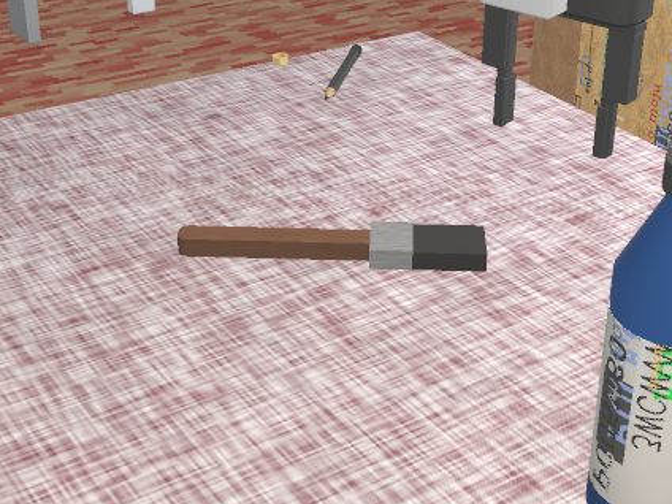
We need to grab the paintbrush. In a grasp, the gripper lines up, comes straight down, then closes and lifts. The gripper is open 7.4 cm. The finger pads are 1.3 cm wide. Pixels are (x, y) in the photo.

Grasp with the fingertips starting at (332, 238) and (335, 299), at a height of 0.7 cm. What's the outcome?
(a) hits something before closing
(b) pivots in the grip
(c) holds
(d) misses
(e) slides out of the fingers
a
